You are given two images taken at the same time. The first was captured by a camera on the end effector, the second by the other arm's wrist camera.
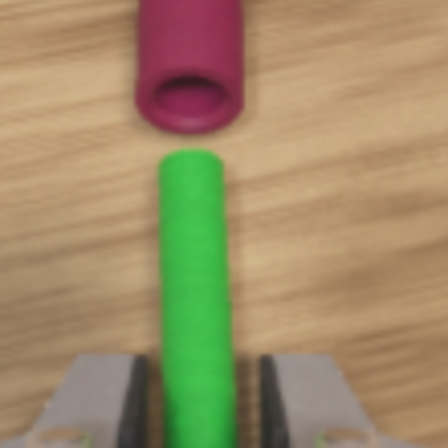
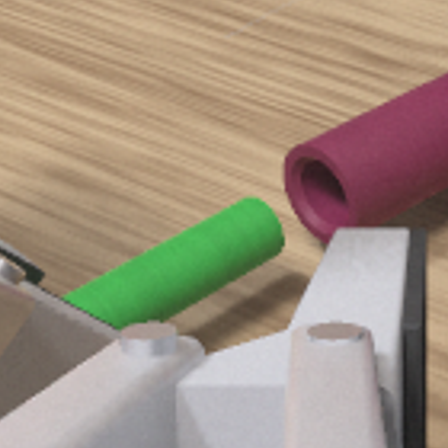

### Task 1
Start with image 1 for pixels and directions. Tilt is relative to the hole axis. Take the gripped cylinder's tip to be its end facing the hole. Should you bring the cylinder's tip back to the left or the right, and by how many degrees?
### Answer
The right, 2°
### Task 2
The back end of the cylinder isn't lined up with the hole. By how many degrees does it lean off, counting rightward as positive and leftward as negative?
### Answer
+2°
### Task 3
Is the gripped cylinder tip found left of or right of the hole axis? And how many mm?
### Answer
0 mm
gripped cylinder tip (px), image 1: (190, 167)
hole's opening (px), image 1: (189, 102)
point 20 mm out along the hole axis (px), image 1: (189, 206)
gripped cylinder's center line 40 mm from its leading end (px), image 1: (199, 399)
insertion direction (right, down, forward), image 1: [0.00, -0.90, 0.44]
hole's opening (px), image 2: (319, 195)
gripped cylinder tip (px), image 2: (261, 226)
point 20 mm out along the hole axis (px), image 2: (225, 245)
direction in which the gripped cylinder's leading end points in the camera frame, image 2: [0.66, -0.40, 0.64]
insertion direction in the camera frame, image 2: [0.69, -0.38, 0.62]
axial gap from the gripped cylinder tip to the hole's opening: 13 mm
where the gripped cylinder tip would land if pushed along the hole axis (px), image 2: (320, 195)
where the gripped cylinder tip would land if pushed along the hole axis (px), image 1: (191, 102)
